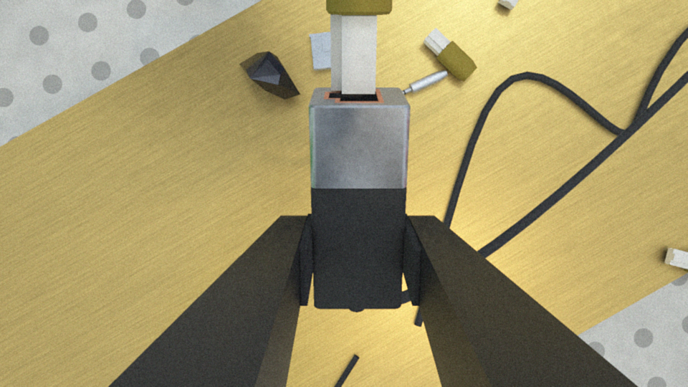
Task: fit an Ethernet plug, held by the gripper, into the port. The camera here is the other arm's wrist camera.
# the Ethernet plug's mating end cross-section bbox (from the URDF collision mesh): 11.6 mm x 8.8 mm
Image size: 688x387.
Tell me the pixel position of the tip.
(357, 88)

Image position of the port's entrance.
(358, 95)

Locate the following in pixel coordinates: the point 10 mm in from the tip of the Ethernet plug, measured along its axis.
(358, 38)

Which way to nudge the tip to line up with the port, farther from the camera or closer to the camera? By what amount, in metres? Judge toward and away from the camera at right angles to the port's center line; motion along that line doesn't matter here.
0.0056 m closer

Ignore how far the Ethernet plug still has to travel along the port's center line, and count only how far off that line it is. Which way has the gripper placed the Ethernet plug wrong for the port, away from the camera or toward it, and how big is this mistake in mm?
Away from the camera, 5.6 mm.

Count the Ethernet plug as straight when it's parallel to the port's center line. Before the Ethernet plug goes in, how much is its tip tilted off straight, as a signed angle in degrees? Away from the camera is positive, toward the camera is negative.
+2°

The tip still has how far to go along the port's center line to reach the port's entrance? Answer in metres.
0.0003 m

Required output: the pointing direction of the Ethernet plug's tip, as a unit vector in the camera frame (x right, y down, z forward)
[0.00, 0.92, 0.40]

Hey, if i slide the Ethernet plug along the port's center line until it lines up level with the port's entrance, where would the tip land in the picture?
(357, 90)

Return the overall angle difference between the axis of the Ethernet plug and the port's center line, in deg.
2
